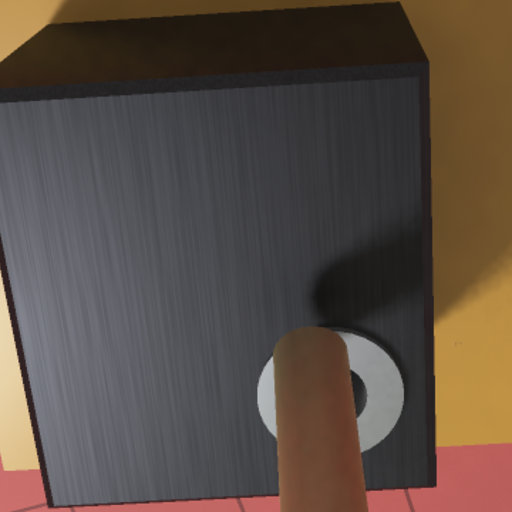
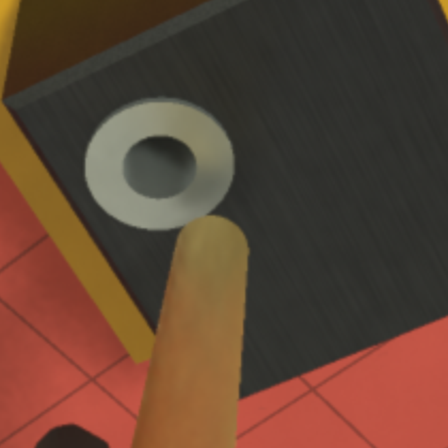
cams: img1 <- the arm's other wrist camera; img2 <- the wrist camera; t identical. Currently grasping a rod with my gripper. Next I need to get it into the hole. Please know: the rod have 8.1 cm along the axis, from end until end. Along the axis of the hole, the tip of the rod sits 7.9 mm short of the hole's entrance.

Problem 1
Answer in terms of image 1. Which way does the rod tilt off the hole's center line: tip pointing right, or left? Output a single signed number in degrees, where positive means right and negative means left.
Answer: -3
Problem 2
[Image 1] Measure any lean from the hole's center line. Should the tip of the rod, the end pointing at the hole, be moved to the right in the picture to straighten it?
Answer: Yes
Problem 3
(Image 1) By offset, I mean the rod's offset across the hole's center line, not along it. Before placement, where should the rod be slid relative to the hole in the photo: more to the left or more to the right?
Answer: It should be slid more to the right.
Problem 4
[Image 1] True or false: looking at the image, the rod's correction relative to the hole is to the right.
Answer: True
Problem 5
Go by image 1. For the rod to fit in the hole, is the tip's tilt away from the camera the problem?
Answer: No
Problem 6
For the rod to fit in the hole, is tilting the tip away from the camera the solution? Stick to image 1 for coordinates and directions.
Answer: Yes
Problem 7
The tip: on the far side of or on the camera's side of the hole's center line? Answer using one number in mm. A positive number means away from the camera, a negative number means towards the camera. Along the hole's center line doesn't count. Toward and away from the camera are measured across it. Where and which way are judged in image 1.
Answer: -12
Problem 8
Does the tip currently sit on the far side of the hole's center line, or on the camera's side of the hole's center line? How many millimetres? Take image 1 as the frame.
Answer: camera's side, 12 mm
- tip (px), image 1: [310, 354]
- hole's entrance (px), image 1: [330, 396]
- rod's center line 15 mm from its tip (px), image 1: [317, 431]
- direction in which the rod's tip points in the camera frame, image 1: [-0.06, -0.61, 0.79]
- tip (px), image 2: [212, 249]
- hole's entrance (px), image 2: [159, 167]
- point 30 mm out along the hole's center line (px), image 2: [170, 295]
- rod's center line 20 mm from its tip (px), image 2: [202, 314]
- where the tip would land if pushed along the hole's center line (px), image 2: [207, 218]
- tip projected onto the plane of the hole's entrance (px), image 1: [310, 329]
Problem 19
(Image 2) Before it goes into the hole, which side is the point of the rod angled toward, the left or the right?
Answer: It's angled toward the right.
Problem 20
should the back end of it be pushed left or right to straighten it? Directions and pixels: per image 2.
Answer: right
